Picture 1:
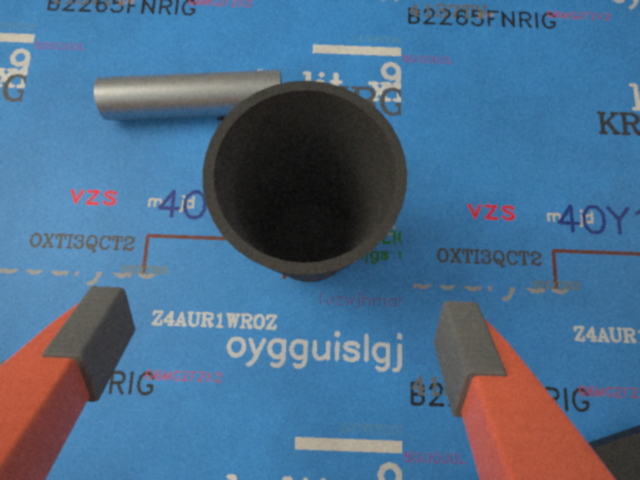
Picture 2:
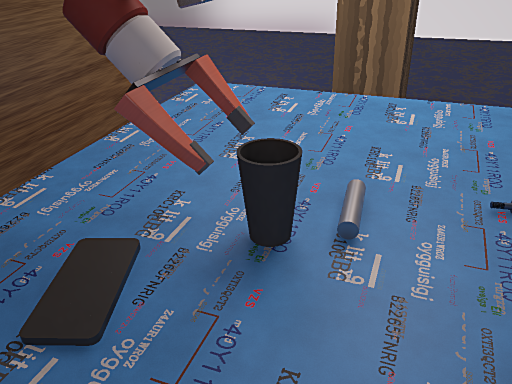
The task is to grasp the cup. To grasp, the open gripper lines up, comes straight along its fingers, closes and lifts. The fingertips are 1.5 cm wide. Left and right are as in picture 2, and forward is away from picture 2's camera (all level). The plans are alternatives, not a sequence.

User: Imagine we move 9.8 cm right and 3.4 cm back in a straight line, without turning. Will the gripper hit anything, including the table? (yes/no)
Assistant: no

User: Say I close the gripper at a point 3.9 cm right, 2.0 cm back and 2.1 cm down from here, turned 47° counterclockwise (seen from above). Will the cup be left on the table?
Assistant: No

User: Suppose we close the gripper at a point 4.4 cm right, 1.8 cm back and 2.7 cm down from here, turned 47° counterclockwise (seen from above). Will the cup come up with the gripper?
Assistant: Yes

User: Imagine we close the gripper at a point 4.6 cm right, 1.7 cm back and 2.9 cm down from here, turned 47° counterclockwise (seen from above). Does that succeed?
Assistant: Yes.

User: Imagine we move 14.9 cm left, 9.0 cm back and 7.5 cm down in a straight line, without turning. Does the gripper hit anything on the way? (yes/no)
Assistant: no

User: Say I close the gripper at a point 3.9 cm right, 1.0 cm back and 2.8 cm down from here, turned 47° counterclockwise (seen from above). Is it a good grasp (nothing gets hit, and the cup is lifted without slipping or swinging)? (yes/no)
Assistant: yes

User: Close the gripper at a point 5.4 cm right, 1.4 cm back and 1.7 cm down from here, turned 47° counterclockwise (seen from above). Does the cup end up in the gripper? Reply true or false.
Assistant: true

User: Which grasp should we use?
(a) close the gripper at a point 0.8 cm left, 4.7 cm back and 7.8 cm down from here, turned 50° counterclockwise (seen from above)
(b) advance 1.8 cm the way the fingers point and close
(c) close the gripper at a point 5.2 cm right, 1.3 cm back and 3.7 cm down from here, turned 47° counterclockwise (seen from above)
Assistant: (c)

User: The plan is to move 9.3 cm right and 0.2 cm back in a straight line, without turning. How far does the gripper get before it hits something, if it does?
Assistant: About 3.4 cm

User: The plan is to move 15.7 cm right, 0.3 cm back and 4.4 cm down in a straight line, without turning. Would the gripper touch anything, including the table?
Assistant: Yes.

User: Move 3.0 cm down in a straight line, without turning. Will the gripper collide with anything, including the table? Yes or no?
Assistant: No
